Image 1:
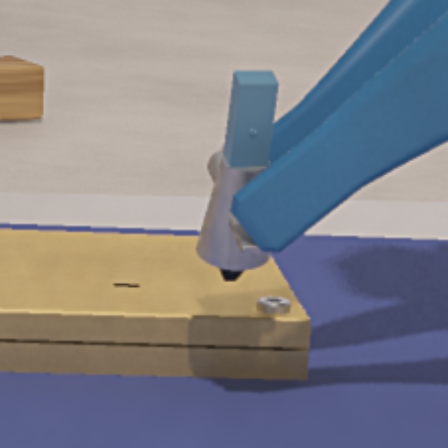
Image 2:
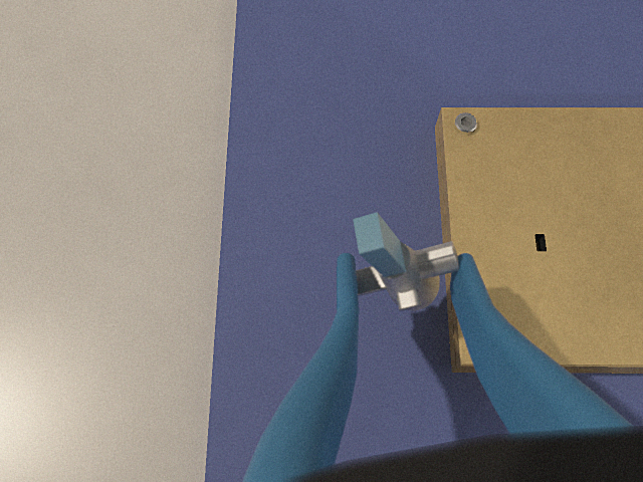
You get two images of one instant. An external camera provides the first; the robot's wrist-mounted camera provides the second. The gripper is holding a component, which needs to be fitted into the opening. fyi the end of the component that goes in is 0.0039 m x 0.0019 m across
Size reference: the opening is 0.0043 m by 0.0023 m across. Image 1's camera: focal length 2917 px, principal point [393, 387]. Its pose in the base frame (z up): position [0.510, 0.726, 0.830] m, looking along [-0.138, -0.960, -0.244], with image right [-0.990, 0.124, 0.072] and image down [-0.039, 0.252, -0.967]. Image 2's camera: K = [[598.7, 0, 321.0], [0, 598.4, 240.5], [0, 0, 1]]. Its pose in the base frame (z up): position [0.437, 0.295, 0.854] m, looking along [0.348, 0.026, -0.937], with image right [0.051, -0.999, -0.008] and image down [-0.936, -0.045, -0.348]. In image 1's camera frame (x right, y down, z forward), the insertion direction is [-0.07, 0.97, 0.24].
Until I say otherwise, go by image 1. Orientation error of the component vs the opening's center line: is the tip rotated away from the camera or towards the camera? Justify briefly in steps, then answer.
If it were straight, the component would be seen about 78° from end-on
It's seen about 57° from end-on
Its rear end leans 78 - 57 = 21° towards the camera, so its tip points away from the camera
So: away
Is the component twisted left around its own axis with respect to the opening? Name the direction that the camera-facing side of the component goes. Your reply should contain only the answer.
no
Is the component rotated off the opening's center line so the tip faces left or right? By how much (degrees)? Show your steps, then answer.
Tip at [229, 280]
30 mm back along its center line: [251, 114]
If it were straight, that would be at [240, 90]
The difference has a component of 10.7 px right
At about 6.54 px/mm, that's 10.7 / 6.54 = 1.6 mm
Its rear end leans asin(1.6 / 30) = 3° that way, so its tip points left
So: left, 3°
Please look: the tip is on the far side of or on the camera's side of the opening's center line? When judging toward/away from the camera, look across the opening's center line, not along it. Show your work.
Image 1: tip at [229, 280], opening at [126, 285]
Image 2: tip at [418, 288], opening at [540, 242]
Let g be the gap along the axis, d the offset away from image 1's camera, and s the offset to the right in image 1
s ≈ 16.6 mm
In image 1 it looks 1.7 mm out along the axis: 0.98 g + 0.22 d = 1.7
In image 2 it looks -11.4 mm across the axis (right is positive): 0.77 d + 0.64 s = -11.4
Solving: g = 8.2 mm, d = -28.6 mm
So: camera's side
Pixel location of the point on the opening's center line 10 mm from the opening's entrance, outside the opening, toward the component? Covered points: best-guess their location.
[129, 226]
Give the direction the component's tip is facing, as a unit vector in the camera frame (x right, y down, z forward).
[-0.14, 0.81, 0.56]
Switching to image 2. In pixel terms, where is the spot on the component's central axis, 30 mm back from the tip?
[379, 245]
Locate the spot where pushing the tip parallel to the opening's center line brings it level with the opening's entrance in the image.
[413, 298]
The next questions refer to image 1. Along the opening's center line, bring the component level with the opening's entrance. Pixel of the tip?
[226, 330]
